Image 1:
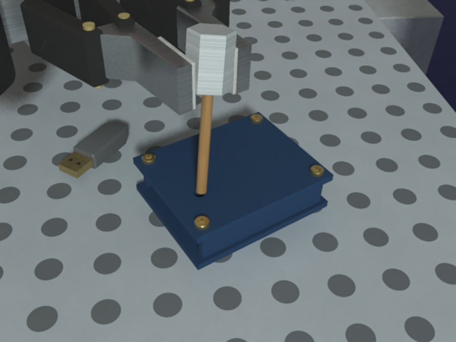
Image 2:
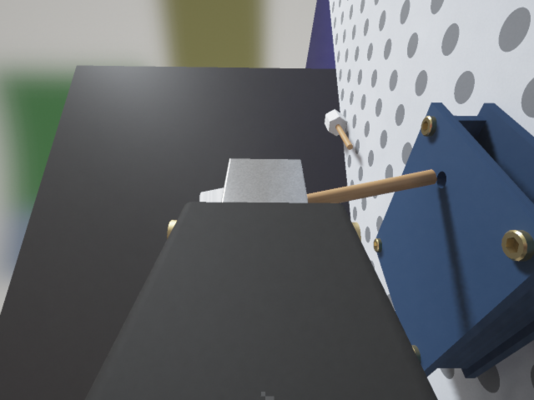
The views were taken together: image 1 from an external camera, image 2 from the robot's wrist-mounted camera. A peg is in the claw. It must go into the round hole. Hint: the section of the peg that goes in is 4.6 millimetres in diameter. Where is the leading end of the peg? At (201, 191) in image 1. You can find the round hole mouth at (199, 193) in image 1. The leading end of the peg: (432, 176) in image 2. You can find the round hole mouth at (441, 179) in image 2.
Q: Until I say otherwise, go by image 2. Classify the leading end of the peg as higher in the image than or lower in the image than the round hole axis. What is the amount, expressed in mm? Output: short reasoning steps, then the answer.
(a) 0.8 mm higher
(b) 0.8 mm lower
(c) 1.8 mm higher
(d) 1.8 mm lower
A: Leading end at (432, 176), round hole at (441, 179)
Gap along the axis ≈ 2.2 mm
Pushed straight in, it lands at (439, 177)
Its miss has a component of 2.7 px up in the image
Scale that way ≈ 3.31 px/mm
Offset = 2.7 / 3.31 = 0.8 mm
=> a
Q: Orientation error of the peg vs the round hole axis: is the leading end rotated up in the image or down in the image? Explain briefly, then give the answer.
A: Leading end at (432, 176)
30 mm back along its center line: (335, 196)
If it were straight, that would be at (334, 175)
The difference has a component of 20.2 px down in the image
At about 3.28 px/mm, that's 20.2 / 3.28 = 6.2 mm
Its back end leans asin(6.2 / 30) = 12° that way, so its leading end points up in the image
=> Up
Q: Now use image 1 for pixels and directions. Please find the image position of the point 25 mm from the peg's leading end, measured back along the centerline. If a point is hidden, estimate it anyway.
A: (204, 139)
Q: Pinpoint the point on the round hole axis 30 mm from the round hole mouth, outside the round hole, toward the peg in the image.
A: (198, 138)
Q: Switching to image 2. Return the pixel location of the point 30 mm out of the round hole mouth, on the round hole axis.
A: (342, 178)
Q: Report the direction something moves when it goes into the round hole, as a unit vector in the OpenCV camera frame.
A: [1.00, 0.01, 0.01]
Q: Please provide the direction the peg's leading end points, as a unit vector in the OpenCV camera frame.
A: [0.98, -0.20, 0.00]
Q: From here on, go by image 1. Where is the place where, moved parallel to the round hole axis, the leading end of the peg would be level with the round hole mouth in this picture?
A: (201, 194)
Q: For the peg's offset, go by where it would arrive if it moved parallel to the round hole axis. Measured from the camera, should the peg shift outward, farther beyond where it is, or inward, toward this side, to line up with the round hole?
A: Outward
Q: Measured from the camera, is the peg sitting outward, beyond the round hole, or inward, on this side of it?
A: Inward
